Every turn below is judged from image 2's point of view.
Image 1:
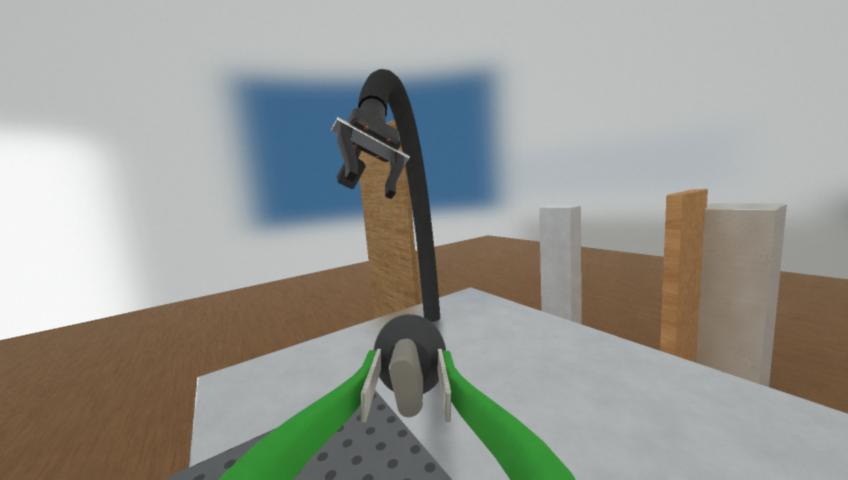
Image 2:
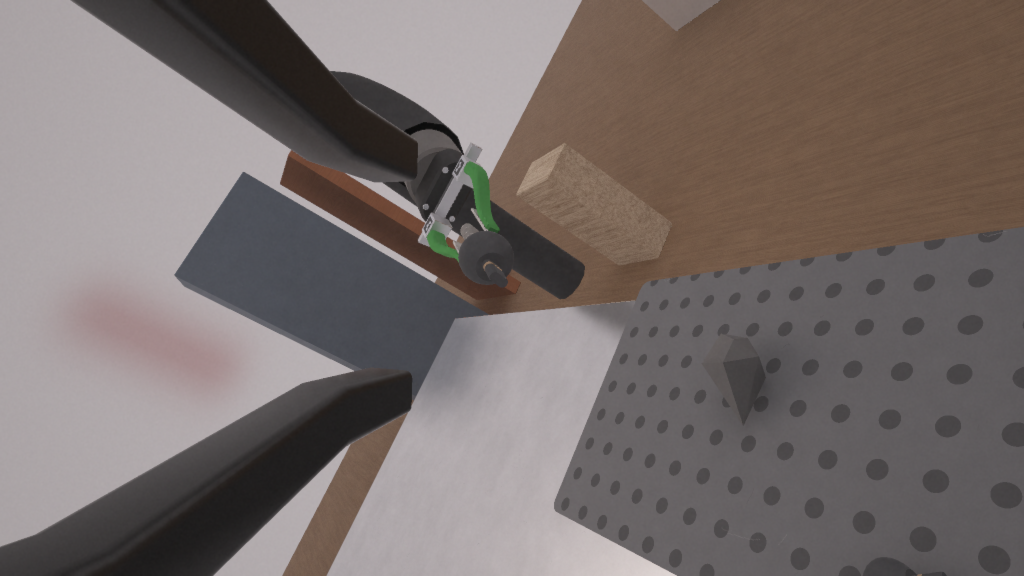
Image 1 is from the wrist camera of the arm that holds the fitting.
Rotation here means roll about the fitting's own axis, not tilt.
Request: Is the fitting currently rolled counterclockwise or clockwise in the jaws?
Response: Clockwise

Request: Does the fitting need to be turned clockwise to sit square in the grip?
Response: No

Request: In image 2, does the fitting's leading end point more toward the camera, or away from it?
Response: Toward
